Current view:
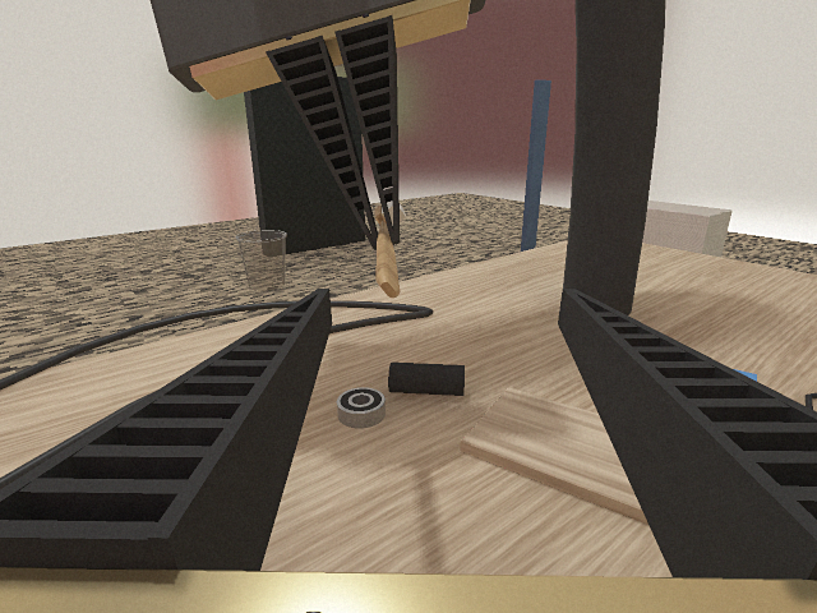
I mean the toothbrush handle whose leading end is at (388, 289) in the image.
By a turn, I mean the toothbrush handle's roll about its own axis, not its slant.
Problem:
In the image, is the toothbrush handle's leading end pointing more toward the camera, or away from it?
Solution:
toward
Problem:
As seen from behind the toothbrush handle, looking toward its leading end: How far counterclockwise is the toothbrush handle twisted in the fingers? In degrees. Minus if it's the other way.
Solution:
-22
